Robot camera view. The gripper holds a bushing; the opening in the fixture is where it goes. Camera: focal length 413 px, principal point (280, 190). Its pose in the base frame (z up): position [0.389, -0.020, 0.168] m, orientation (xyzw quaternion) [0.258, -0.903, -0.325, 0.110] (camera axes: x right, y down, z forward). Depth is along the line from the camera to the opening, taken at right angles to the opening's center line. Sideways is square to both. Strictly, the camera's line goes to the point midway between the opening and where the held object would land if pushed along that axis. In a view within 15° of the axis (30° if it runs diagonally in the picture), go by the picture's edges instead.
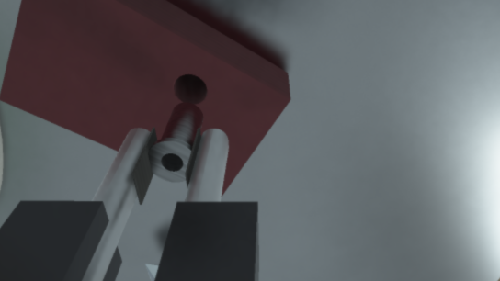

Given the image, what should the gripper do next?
Move the bushing 2 mm left and 4 mm towards the camera. Then guide it straight in.
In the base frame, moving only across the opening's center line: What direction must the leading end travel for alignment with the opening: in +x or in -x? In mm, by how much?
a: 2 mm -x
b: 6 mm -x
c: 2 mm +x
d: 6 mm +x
c
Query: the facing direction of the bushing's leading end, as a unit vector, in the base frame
[-0.03, 0.02, -1.00]
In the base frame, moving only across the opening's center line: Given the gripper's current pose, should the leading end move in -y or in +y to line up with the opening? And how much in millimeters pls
4 mm -y
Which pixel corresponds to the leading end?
(187, 116)
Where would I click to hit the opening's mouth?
(190, 90)
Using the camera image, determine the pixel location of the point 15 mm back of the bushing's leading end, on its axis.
(180, 138)
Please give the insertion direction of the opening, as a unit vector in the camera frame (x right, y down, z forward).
[-0.03, -0.64, 0.76]
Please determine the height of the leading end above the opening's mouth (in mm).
12
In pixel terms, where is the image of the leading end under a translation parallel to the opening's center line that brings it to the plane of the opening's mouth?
(192, 100)
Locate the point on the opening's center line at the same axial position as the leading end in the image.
(185, 105)
